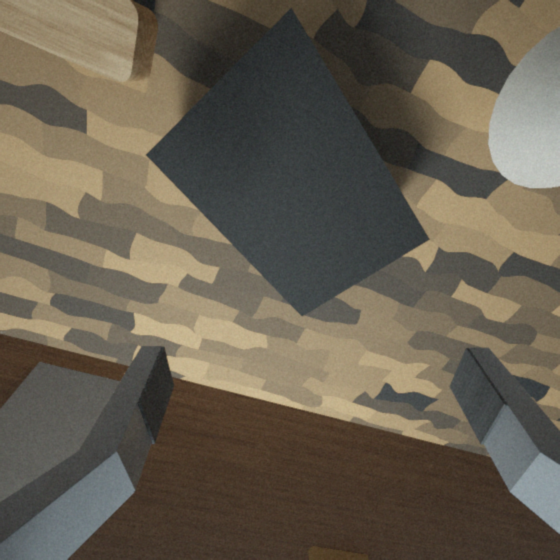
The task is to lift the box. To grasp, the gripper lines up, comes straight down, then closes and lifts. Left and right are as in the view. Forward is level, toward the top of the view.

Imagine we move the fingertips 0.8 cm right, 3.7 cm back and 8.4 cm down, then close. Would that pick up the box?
No
